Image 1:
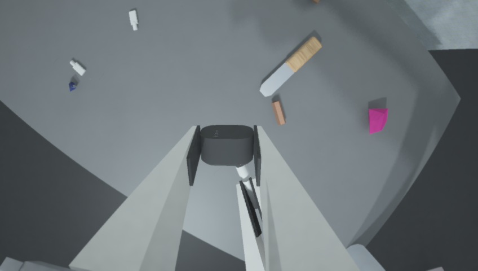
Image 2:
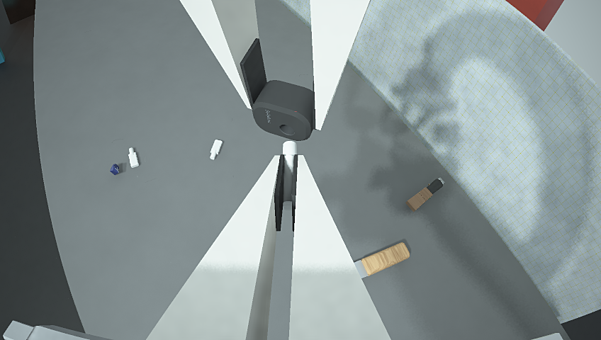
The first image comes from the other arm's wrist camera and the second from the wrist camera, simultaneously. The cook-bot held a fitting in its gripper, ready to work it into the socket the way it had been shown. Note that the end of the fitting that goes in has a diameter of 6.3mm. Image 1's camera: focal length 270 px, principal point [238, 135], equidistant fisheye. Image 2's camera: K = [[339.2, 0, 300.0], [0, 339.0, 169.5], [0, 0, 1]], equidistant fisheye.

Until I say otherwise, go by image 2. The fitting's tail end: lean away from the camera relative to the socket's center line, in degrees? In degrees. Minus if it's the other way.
-6

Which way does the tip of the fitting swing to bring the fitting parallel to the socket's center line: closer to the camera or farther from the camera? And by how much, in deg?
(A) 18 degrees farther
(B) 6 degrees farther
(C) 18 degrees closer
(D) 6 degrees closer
D

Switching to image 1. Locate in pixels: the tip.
[240, 164]

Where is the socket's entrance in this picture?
[233, 156]

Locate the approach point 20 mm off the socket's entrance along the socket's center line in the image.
[233, 185]

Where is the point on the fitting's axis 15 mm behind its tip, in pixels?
[249, 185]

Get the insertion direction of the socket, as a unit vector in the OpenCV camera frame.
[0.00, -0.94, -0.35]

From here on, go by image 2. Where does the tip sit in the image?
[290, 144]

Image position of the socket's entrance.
[286, 130]

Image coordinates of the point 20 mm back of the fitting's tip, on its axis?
[289, 184]

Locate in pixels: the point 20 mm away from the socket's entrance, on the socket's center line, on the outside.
[269, 165]

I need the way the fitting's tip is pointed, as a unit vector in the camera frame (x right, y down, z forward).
[0.00, -0.88, 0.48]

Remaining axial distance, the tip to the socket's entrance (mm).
6.1 mm

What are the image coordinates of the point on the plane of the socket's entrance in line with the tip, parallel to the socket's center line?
[295, 134]

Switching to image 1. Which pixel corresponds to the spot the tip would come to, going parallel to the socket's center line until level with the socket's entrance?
[240, 155]
